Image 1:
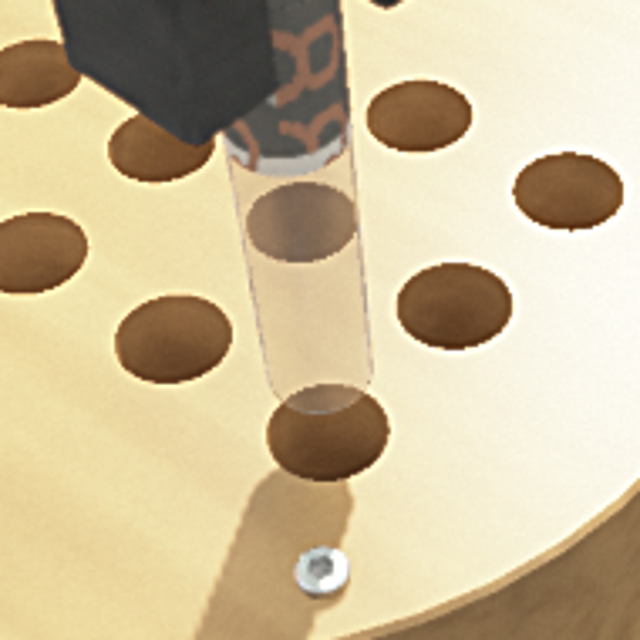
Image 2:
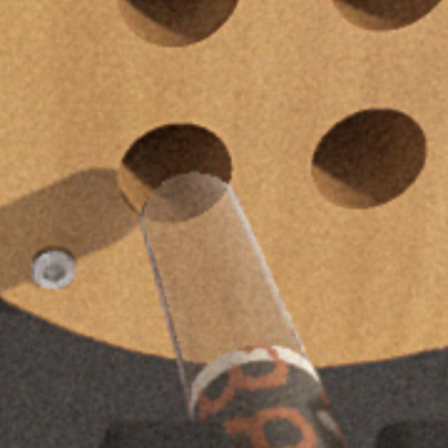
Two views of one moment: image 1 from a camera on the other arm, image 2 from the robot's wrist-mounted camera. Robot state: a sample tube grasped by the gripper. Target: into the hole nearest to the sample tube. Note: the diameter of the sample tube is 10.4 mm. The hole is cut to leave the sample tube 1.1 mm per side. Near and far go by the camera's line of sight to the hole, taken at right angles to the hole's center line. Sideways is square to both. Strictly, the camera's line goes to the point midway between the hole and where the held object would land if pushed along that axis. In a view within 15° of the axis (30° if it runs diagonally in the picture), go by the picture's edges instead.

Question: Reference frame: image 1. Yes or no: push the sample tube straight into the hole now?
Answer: Yes. It's lined up and straight, so slide it straight in.
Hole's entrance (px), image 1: (328, 431)
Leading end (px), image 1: (320, 376)
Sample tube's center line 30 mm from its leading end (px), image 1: (285, 120)
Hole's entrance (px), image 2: (174, 174)
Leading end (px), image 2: (188, 212)
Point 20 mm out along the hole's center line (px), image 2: (210, 276)
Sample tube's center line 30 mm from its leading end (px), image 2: (256, 405)
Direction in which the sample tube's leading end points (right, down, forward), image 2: [-0.01, -0.52, 0.85]
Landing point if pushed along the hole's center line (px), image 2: (175, 174)
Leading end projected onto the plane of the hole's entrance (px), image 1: (328, 431)
